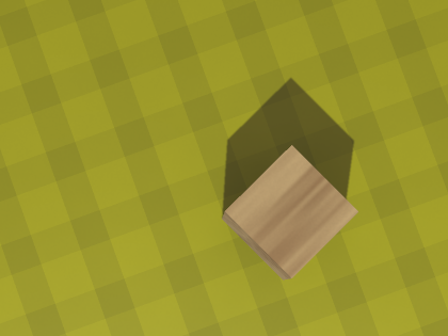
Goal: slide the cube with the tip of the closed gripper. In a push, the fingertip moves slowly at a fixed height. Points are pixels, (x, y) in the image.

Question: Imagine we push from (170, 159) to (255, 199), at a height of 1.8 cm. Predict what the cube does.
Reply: It slides along with almost no turn.
